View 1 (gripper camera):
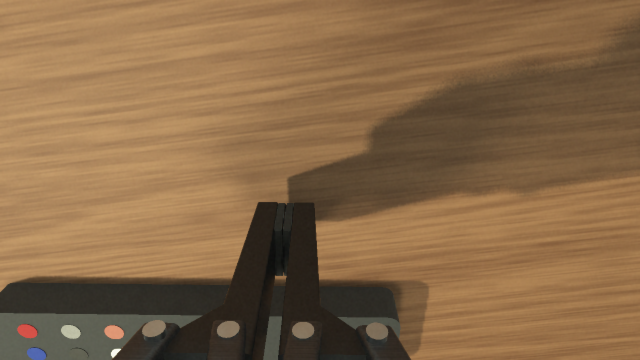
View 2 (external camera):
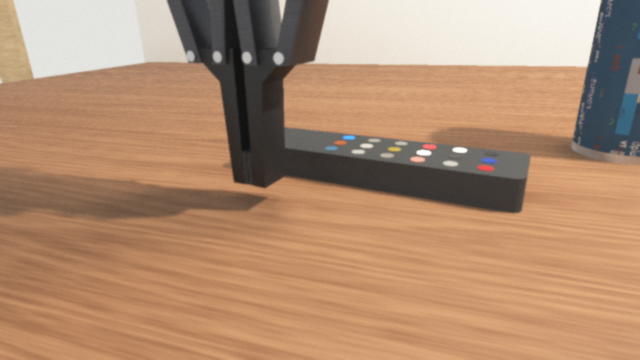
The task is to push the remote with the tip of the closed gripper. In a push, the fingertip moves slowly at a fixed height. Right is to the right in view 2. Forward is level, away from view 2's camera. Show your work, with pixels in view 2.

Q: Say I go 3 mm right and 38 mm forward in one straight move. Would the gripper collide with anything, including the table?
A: Path of the gripper's tip: [259, 179] to [274, 155]
Height above the table: 12 mm to 12 mm
After 30 mm, a finger hits the remote at [293, 148].
Answer: Yes.
